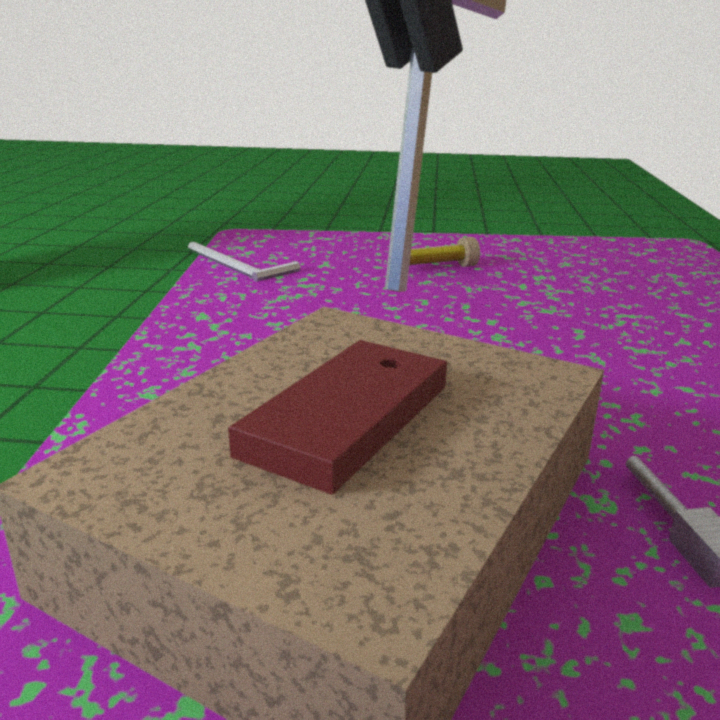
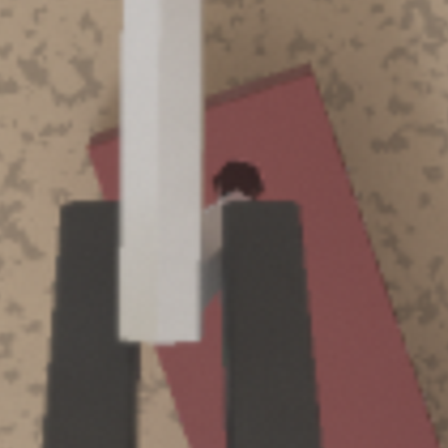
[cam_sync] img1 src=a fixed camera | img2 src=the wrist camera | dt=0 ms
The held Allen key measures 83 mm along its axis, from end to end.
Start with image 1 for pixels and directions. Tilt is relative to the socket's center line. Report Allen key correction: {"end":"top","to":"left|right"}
{"end":"top","to":"left"}
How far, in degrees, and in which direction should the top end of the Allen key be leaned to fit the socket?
4° to the left
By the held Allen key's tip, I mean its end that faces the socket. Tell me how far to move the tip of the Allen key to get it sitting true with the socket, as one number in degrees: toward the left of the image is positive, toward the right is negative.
-4°
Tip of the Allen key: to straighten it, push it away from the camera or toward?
Away
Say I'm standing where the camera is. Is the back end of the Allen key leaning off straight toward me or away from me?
Away
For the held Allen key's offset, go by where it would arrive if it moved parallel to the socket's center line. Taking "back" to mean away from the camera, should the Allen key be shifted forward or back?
forward
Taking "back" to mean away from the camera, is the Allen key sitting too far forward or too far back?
too far back
